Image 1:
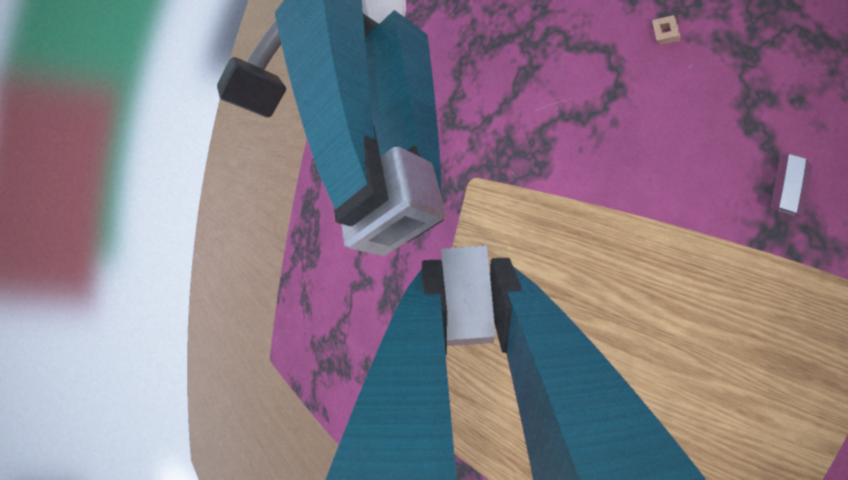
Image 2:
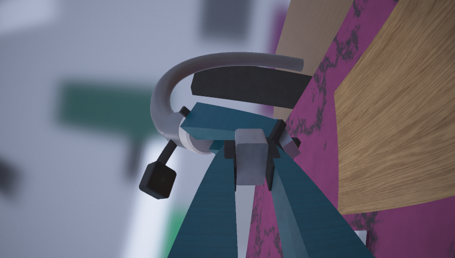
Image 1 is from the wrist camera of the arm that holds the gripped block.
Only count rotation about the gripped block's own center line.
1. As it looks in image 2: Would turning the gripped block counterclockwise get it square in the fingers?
yes

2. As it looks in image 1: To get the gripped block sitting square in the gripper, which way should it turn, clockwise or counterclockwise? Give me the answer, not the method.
clockwise
